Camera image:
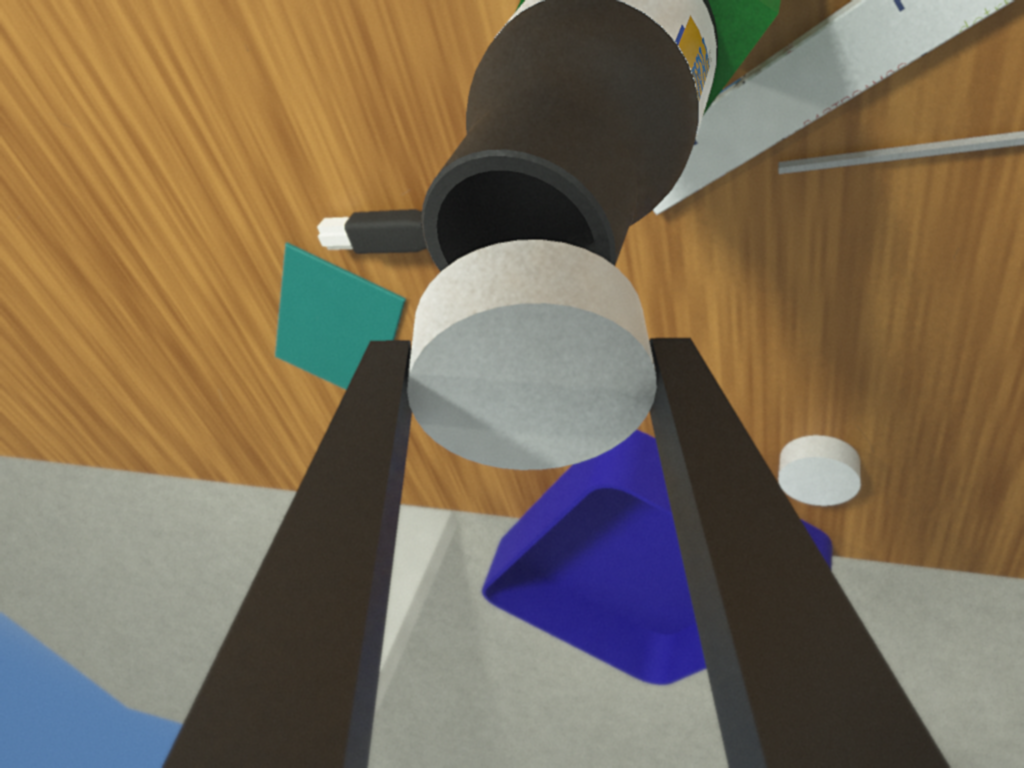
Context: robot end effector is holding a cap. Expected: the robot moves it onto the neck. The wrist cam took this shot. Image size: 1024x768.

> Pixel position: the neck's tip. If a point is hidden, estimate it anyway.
(514, 246)

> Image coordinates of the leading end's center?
(528, 332)

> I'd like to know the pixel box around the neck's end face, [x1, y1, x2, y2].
[423, 156, 609, 322]

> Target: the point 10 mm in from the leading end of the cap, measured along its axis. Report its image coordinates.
(531, 381)

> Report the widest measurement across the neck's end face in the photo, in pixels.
196

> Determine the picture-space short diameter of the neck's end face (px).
154

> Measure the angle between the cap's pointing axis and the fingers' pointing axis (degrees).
6

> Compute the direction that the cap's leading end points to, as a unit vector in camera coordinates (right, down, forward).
[-0.01, -0.74, 0.68]

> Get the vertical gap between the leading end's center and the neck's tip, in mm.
7.1

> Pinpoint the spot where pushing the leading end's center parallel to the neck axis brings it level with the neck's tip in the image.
(542, 302)

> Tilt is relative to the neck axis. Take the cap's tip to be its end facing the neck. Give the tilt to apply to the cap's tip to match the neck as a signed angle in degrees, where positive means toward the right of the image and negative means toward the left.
+18°

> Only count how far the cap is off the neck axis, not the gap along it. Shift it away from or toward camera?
Toward

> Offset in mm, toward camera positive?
-7.5 mm

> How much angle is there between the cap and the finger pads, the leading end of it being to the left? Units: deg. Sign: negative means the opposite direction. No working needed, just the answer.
0
